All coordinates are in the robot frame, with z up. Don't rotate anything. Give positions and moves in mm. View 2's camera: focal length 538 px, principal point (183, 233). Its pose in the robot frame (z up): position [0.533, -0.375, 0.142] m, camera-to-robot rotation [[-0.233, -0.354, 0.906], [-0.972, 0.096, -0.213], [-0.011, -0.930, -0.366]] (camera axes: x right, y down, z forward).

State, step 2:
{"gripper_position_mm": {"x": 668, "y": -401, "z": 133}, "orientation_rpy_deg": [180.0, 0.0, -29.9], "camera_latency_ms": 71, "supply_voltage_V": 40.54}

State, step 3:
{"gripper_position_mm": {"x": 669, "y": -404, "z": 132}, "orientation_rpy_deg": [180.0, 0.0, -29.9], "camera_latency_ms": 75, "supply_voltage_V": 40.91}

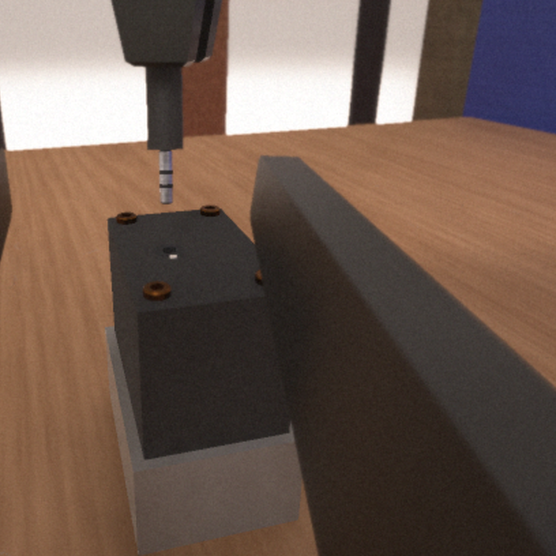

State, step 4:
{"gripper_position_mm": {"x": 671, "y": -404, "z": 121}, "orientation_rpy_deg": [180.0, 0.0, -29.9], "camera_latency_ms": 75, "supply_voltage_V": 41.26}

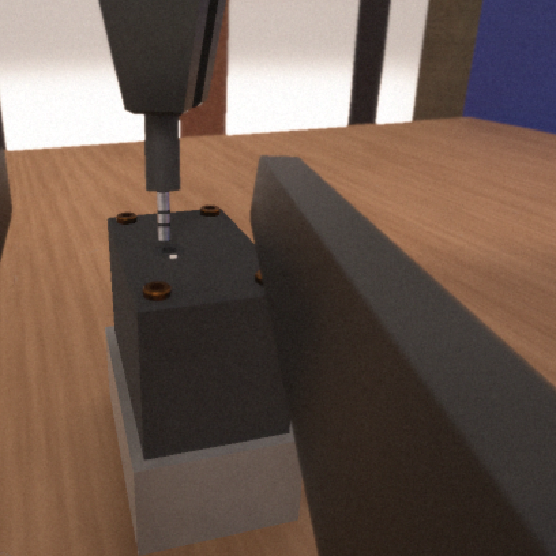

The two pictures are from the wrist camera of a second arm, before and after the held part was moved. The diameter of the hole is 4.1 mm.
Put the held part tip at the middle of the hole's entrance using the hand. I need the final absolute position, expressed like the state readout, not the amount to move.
{"x": 668, "y": -405, "z": 120}
